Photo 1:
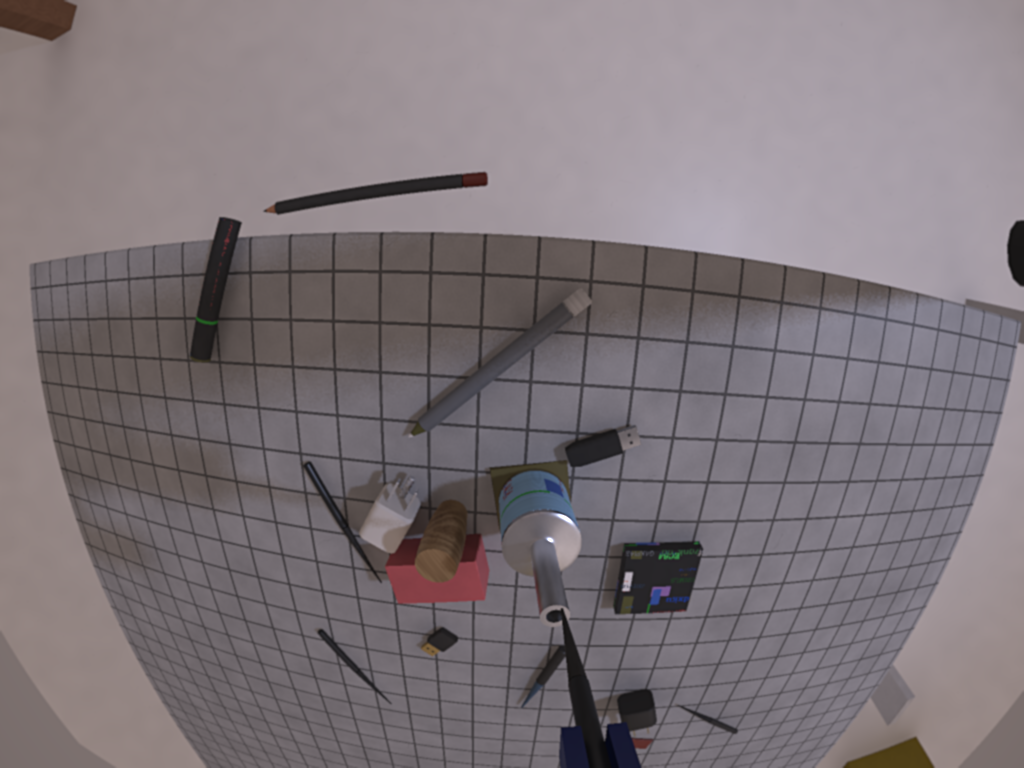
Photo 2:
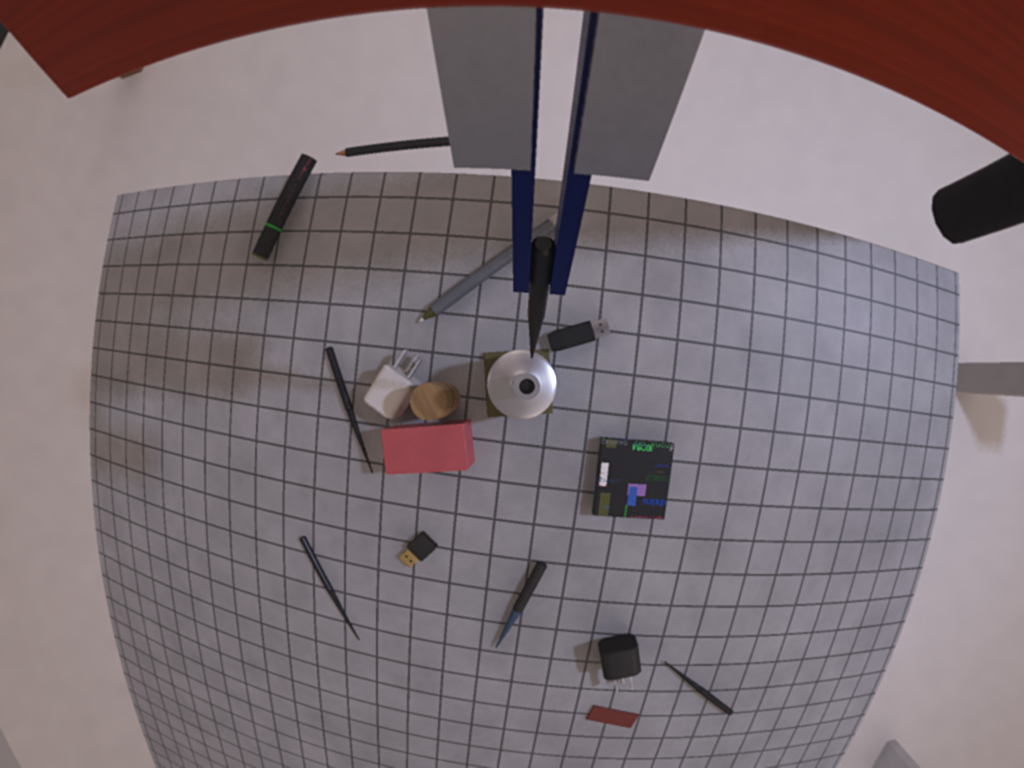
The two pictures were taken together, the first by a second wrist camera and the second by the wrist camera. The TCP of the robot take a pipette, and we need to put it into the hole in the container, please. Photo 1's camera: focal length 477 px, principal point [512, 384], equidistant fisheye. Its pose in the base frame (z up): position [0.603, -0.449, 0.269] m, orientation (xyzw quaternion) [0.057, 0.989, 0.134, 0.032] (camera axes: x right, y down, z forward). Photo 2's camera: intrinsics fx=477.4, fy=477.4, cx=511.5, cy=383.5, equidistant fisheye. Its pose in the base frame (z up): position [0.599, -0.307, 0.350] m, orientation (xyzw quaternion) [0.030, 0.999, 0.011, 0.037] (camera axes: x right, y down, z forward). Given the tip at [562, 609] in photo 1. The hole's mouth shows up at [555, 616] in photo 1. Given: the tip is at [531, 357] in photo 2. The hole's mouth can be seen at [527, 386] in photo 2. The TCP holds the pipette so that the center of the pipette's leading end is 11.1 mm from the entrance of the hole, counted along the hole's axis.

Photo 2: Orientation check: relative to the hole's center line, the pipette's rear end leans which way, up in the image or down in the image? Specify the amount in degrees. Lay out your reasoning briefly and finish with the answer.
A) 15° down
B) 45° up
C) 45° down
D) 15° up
Tip at [531, 357]
50 mm back along its center line: [535, 318]
If it were straight, that would be at [540, 352]
The difference has a component of 34.5 px up in the image
At about 2.66 px/mm, that's 34.5 / 2.66 = 13.0 mm
Its rear end leans asin(13.0 / 50) = 15° that way, so its tip points down in the image
So: D

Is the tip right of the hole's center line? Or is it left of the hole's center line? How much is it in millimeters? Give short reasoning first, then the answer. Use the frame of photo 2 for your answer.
Tip at [531, 357], hole at [527, 386]
Gap along the axis ≈ 11.1 mm
Pushed straight in, it lands at [530, 358]
Its miss has a component of 3.3 px right
Scale that way ≈ 2.0 px/mm
Offset = 3.3 / 2.0 = 1.6 mm
So: Right, 1.6 mm

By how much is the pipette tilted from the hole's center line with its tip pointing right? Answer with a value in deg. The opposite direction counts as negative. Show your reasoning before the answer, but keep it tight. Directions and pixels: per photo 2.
Tip at [531, 357]
50 mm back along its center line: [535, 318]
If it were straight, that would be at [540, 352]
The difference has a component of 4.1 px left
At about 2.66 px/mm, that's 4.1 / 2.66 = 1.5 mm
Its rear end leans asin(1.5 / 50) = 2° that way, so its tip points right
So: 2

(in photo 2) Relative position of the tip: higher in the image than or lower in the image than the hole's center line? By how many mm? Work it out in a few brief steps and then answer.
Tip at [531, 357], hole at [527, 386]
Gap along the axis ≈ 11.1 mm
Pushed straight in, it lands at [530, 358]
Its miss has a component of 28.4 px up in the image
Scale that way ≈ 2.0 px/mm
Offset = 28.4 / 2.0 = 14.2 mm
So: Higher, 14.2 mm
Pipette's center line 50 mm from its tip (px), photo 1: [577, 678]
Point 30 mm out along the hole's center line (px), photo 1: [564, 665]
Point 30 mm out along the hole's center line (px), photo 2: [530, 388]
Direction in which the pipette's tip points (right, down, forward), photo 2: [0.01, 0.24, 0.97]
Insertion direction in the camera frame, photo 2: [-0.02, -0.02, 1.00]
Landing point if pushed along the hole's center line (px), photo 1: [558, 592]
